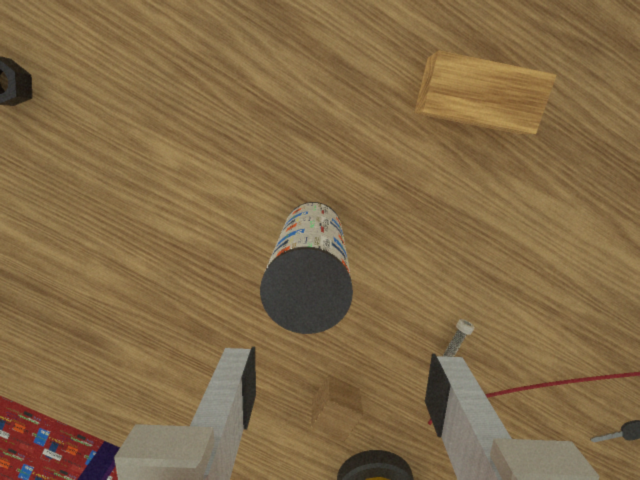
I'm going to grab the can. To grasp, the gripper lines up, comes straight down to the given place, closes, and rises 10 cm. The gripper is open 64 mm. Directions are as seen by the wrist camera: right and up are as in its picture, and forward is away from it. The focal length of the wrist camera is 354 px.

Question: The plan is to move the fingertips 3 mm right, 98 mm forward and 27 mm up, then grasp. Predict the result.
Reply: A finger hits the can on the way in.

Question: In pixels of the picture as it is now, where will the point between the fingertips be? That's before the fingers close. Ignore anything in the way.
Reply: (336, 275)
